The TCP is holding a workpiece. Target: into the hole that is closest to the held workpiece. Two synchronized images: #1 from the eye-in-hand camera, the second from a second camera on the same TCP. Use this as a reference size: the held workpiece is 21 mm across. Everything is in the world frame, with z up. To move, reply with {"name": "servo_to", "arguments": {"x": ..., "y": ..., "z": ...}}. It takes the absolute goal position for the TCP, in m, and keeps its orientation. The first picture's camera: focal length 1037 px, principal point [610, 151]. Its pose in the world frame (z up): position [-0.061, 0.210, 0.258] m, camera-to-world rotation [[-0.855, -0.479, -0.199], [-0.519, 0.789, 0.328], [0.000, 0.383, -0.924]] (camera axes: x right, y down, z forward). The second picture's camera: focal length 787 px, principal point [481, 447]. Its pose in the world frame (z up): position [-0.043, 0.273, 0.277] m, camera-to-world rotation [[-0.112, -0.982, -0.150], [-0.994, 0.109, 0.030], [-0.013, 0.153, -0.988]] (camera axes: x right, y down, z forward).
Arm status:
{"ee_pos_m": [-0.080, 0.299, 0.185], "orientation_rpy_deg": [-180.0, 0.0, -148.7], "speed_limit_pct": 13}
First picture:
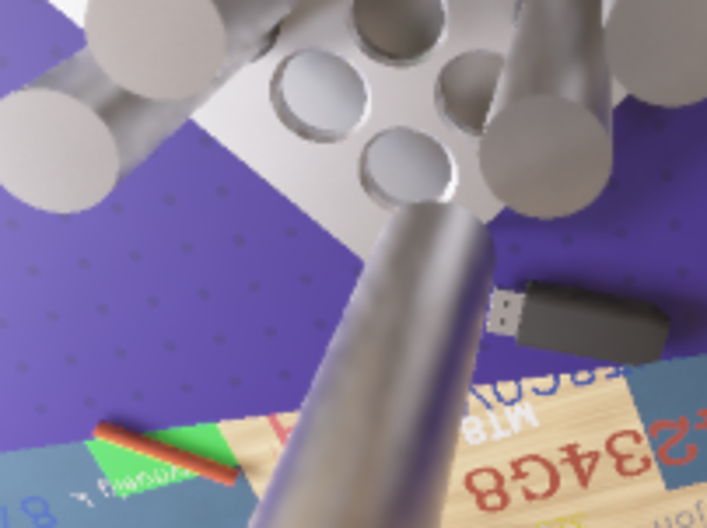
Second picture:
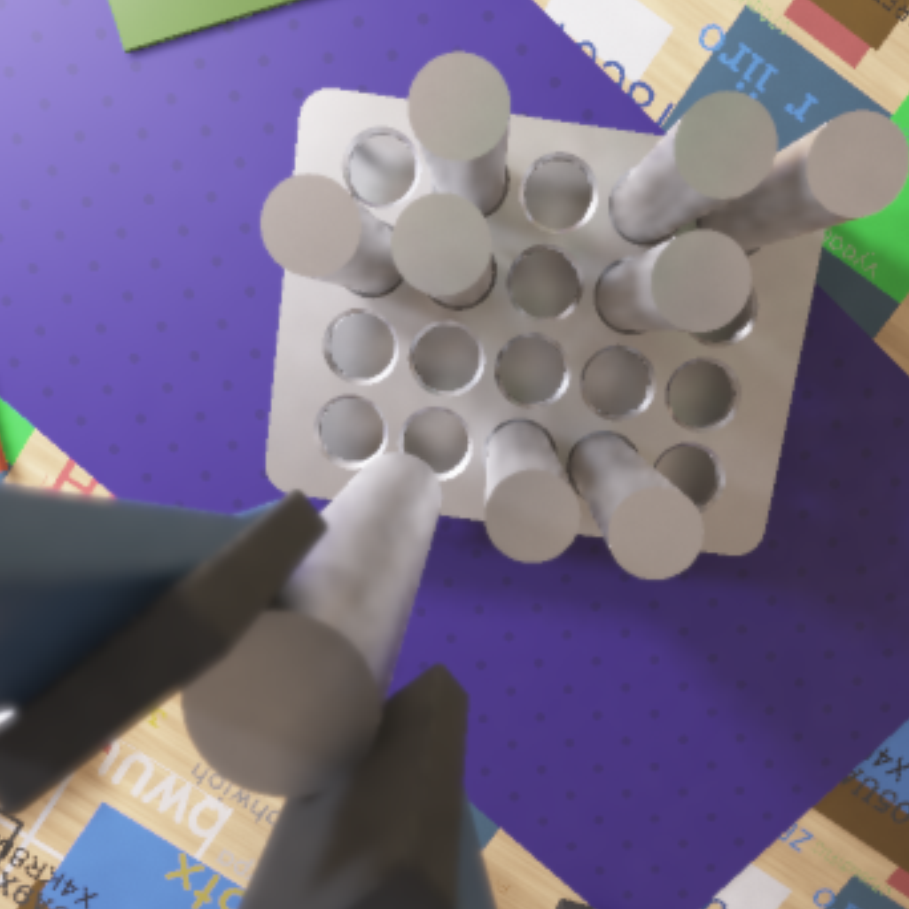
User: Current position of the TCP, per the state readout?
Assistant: [-0.080, 0.299, 0.185]
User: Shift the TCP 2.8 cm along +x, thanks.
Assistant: {"name": "servo_to", "arguments": {"x": -0.052, "y": 0.299, "z": 0.185}}
